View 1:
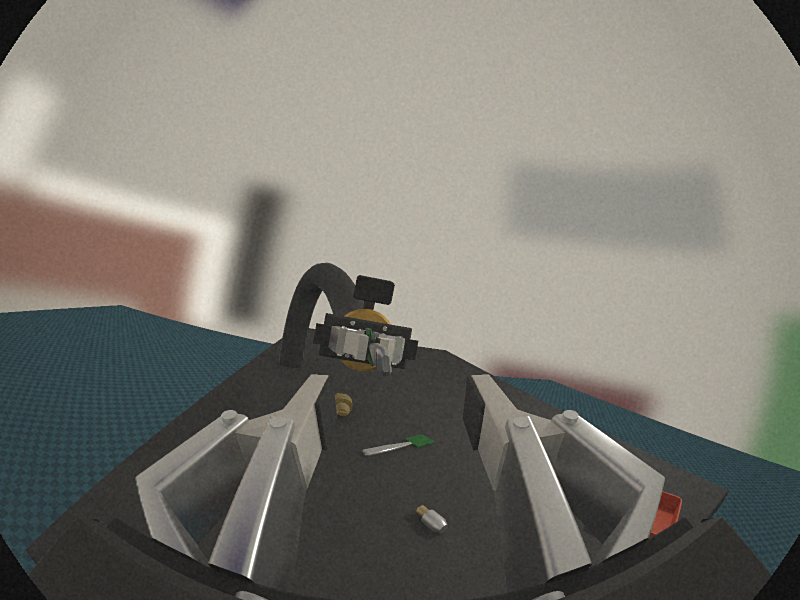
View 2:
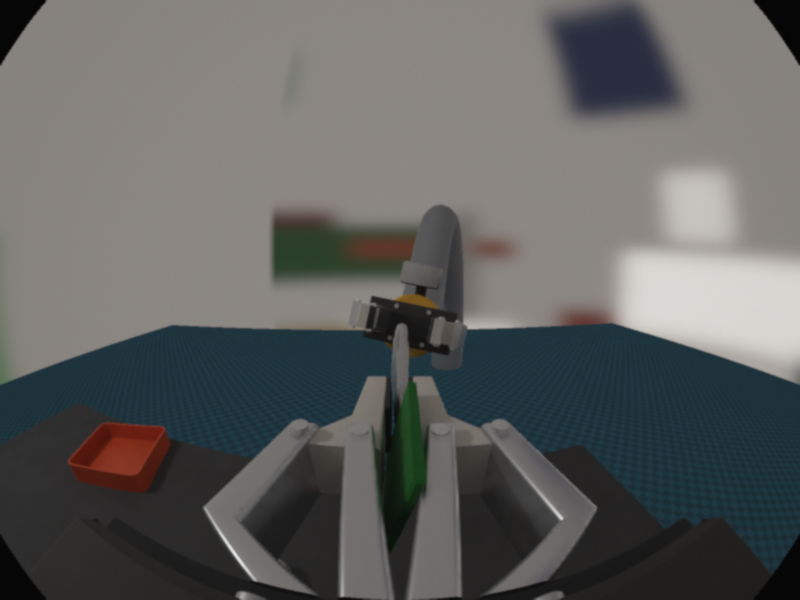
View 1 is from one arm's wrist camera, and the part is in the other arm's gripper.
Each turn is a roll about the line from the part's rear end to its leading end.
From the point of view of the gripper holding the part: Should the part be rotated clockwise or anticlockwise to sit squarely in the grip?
Anticlockwise
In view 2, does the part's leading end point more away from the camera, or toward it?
Away
